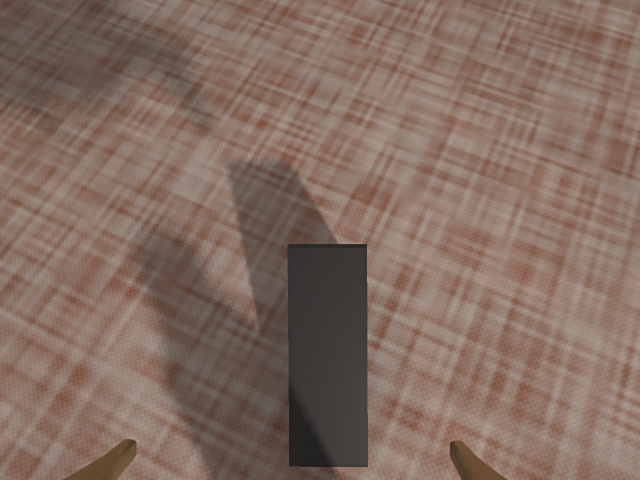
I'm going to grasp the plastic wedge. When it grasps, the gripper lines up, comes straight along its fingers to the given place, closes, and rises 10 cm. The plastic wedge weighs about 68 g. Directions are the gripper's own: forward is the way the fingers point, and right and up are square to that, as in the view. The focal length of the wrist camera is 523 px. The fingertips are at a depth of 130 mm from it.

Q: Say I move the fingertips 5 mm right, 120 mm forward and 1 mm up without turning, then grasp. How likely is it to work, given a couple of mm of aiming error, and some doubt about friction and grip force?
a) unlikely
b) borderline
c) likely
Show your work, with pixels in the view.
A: Open fingertips: [240, 327] and [403, 327]
Their height above the table: 9 mm
Way in: clear.
The fingers overlap it by 23 mm from their tips.
Width at the pads: 34 mm
Once gripped, the pads press on it head-on.
Weight: about 68 g
Center of mass: [327, 332]
The pads can hold that.
Answer: c

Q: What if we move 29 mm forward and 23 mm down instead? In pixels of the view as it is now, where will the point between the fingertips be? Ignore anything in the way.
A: [299, 476]

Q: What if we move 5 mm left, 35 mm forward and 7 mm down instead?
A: [286, 417]
